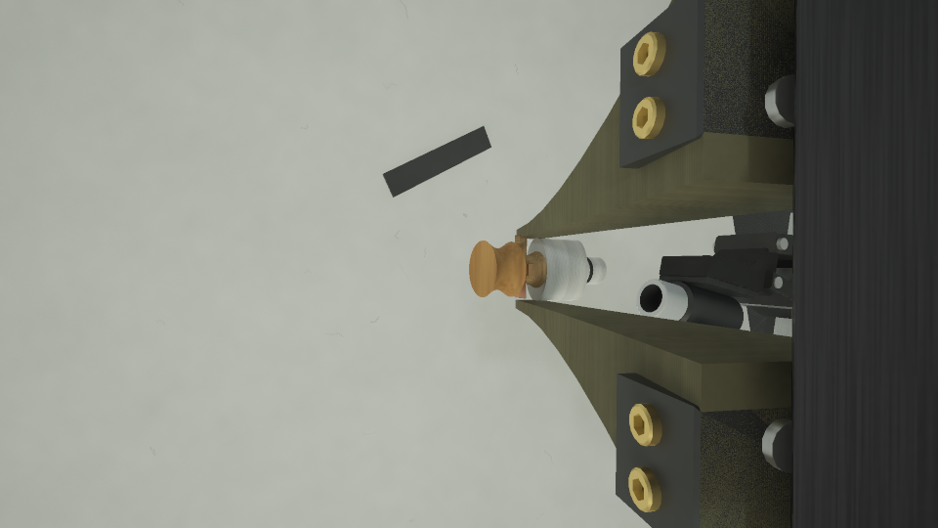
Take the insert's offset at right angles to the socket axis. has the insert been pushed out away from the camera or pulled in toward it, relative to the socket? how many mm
pushed out away from the camera, 0.9 mm
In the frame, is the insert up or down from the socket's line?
It's up from the line in the frame.
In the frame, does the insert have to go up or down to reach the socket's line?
It has to go down in the frame.
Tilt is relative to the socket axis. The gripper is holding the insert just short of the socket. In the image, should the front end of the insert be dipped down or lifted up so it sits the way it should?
down
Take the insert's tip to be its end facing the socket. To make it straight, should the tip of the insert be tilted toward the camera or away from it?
The tip should be tilted 4.7° toward the camera.
